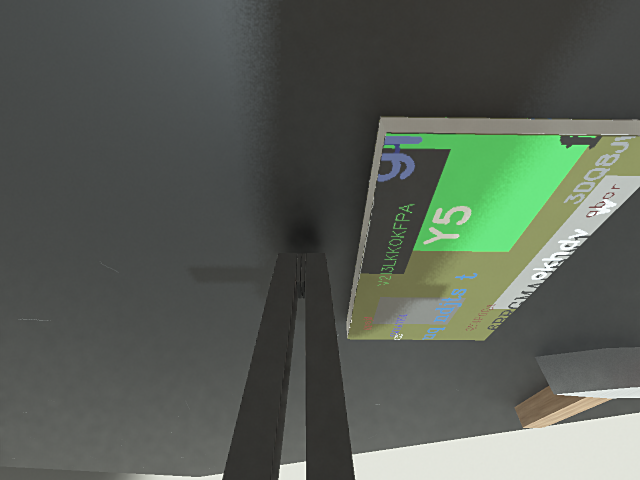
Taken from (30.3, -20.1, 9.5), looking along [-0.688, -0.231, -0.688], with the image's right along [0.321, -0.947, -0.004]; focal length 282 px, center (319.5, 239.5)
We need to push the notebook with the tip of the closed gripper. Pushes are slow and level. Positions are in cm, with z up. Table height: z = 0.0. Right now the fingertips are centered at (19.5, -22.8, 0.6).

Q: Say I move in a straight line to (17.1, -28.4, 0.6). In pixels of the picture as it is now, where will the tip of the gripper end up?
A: (379, 304)

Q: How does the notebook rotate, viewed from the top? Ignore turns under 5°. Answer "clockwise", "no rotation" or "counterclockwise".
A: counterclockwise
